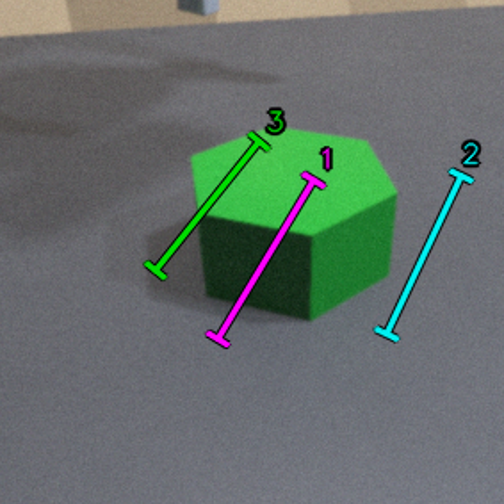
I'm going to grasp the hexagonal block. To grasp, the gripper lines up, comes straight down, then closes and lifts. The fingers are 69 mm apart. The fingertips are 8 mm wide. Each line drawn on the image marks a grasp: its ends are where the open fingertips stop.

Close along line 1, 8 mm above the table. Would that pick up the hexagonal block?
Yes
